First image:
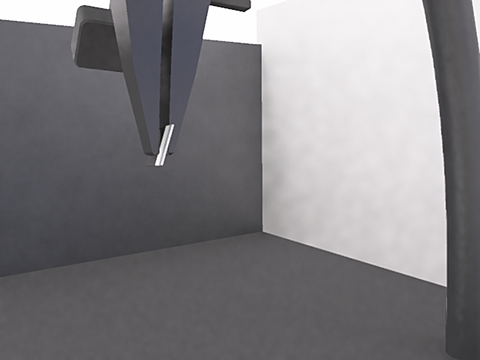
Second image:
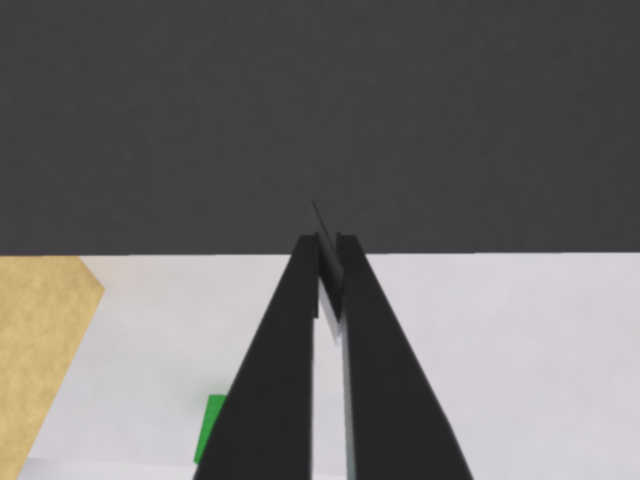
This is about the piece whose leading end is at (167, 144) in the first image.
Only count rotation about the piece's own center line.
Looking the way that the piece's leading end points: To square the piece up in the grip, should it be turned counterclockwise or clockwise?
Clockwise
